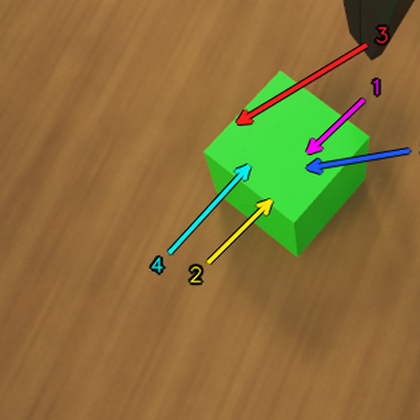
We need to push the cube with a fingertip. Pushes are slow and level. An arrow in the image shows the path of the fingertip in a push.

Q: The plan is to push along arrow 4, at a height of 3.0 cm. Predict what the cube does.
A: It slides, and turns clockwise by about 15° (seen from above).
